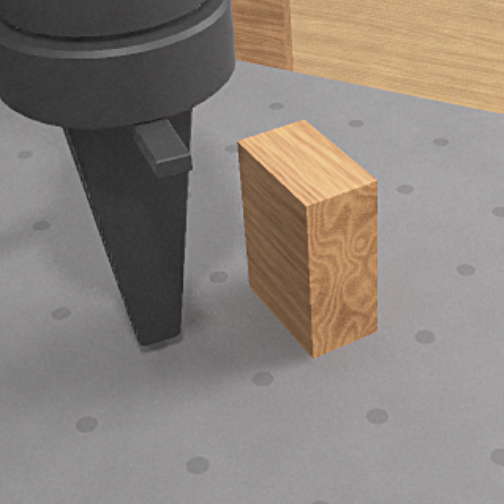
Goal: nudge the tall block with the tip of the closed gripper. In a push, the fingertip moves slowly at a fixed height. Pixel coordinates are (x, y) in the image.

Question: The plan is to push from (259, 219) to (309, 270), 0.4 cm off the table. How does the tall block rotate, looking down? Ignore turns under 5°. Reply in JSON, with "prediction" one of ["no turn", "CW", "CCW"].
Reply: {"prediction": "CW"}
